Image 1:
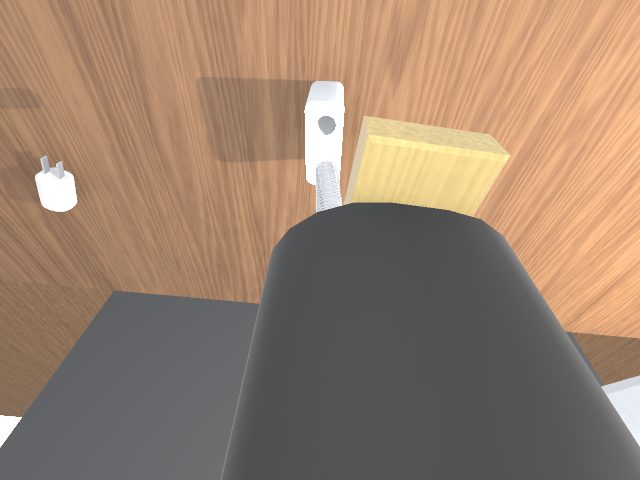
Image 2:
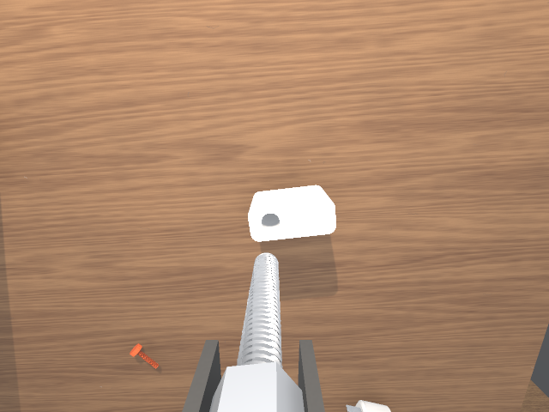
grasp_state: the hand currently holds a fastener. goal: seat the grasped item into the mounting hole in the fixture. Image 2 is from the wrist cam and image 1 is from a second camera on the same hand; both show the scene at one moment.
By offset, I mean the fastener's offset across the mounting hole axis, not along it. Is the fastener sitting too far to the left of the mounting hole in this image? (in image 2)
Yes
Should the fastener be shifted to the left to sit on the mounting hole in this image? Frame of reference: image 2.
No
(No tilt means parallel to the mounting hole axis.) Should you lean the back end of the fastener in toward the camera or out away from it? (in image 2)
away
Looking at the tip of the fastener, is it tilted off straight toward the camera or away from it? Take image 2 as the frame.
Away
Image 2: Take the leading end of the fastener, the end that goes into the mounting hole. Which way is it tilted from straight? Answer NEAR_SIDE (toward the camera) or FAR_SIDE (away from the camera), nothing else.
FAR_SIDE
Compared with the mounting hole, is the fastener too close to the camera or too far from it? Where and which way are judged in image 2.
Too close
